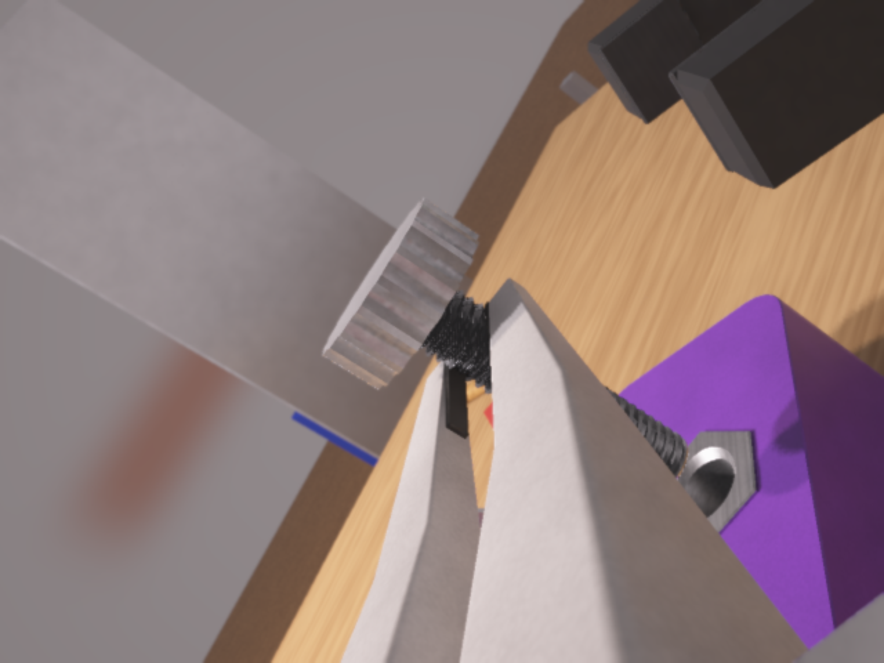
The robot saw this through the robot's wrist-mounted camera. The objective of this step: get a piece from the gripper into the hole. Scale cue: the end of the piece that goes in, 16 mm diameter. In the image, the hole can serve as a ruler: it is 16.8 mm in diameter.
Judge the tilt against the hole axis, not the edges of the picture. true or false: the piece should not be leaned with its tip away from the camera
false

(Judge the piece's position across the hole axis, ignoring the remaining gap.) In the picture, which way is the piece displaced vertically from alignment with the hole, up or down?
Down

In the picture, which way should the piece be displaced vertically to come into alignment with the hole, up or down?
Up

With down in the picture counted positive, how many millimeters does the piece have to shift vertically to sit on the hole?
-1.1 mm

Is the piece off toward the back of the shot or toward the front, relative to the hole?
Toward the front

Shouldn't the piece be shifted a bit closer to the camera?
No
